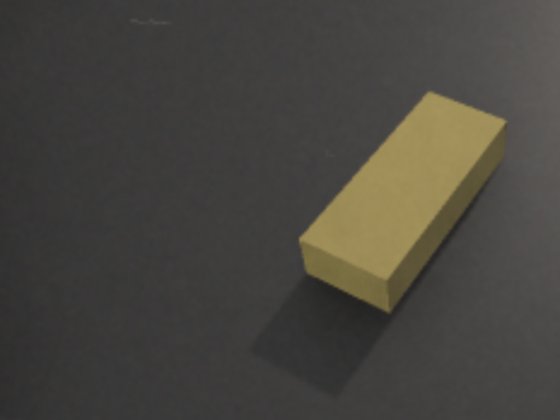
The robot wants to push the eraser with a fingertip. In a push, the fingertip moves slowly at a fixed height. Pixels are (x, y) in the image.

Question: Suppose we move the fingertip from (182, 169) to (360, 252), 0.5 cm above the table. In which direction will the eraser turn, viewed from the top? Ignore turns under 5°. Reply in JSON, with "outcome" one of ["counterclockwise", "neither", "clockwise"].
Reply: {"outcome": "counterclockwise"}
